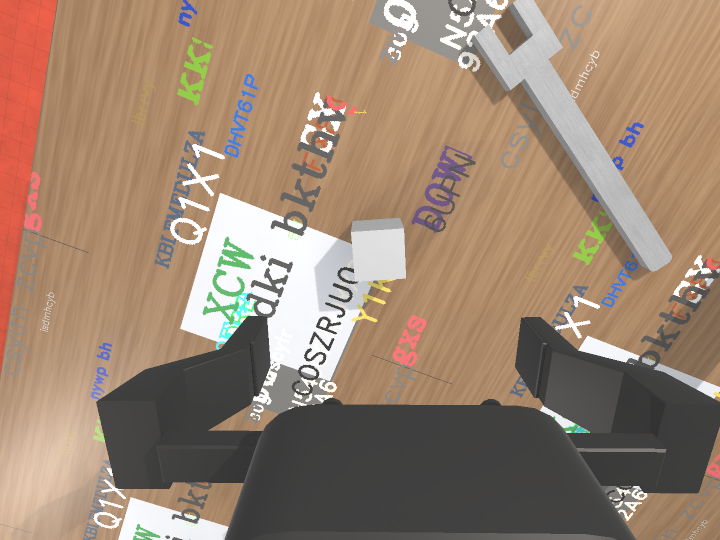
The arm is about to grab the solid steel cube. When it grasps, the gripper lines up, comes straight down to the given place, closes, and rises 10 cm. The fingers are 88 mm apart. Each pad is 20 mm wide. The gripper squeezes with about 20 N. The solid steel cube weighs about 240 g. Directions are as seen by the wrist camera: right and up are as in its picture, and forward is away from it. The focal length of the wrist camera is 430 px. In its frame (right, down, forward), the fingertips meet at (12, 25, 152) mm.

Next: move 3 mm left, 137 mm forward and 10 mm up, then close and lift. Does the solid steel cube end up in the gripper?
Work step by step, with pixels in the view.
Open fingertips: (307, 293) and (438, 293)
Their height above the table: 8 mm
Way in: clear.
Between the pads: nothing. They close 7 mm to the side of it.
Answer: No.
